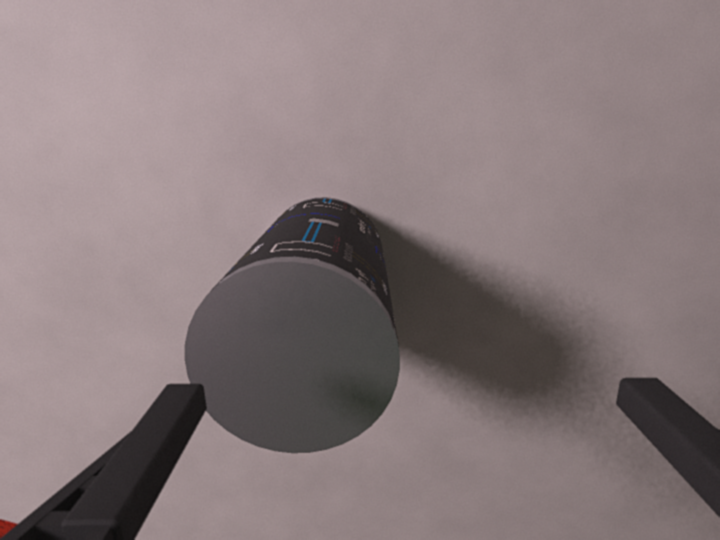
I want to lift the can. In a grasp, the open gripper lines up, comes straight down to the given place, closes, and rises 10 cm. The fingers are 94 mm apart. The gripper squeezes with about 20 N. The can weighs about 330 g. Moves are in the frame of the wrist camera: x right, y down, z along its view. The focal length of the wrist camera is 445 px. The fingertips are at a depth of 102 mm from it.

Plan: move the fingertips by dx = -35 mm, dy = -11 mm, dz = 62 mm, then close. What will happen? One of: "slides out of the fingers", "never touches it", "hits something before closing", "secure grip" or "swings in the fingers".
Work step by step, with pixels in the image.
Open fingertips: (170, 318) and (425, 314)
Their height above the table: 92 mm
Way in: clear.
The fingers overlap it by 30 mm from their tips.
Width at the pads: 66 mm
Once gripped, the pads press on it head-on.
Weight: about 330 g
Center of mass: (313, 293), 3 mm horizontally from the middle of where it's gripped
The pads can hold that.
Answer: secure grip

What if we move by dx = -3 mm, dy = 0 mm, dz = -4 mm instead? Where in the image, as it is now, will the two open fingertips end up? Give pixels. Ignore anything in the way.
(187, 401) and (613, 395)

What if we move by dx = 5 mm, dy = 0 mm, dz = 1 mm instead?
(229, 395) and (636, 390)

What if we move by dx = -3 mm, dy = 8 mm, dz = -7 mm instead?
(178, 443) and (620, 437)

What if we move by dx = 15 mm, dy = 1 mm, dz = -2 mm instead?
(271, 404) and (692, 399)

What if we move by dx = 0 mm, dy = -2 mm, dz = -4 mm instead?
(199, 395) and (628, 389)
